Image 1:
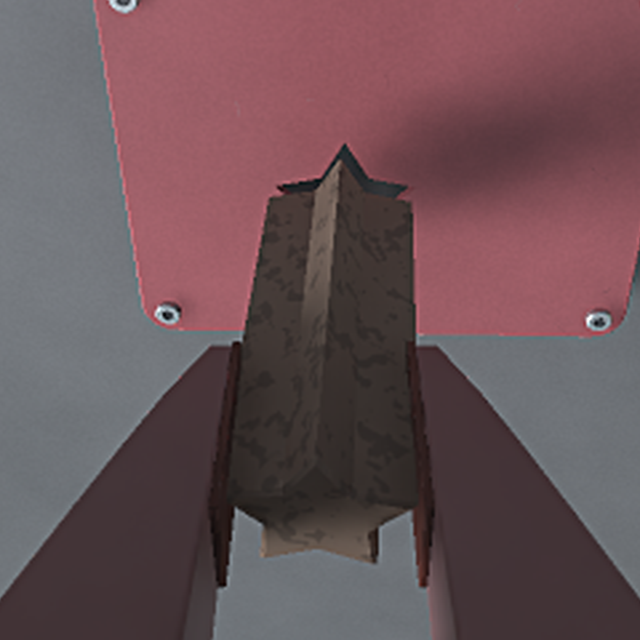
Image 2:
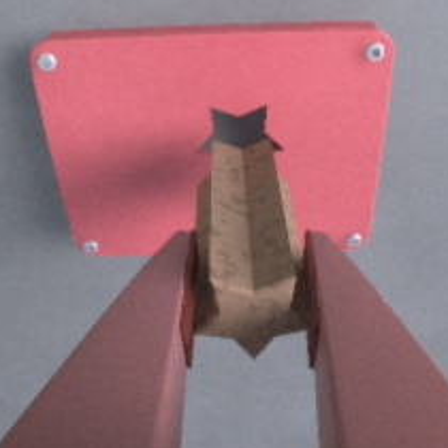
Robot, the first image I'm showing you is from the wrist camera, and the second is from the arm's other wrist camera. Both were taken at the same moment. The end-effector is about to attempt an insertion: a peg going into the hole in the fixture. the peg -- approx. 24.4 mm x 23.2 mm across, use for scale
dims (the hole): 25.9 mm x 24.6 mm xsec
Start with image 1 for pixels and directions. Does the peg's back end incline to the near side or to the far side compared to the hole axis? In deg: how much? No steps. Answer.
Far side, 7 degrees
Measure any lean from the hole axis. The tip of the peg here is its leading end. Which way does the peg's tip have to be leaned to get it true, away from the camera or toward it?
Away
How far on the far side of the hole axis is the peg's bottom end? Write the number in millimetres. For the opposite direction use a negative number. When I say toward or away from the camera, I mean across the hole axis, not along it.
-4.3
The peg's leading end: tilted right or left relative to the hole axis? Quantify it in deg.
Right, 1 degree
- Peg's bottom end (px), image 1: (340, 214)
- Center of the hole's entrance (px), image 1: (345, 205)
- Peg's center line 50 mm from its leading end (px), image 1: (319, 485)
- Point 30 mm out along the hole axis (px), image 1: (340, 317)
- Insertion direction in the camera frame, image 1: [0.04, -0.48, 0.88]
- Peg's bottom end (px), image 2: (242, 171)
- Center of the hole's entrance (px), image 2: (239, 139)
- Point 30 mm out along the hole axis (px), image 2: (240, 211)
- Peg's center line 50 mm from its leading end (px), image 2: (252, 303)
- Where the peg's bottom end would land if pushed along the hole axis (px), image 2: (241, 152)
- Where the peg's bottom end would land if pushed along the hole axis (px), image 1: (341, 185)
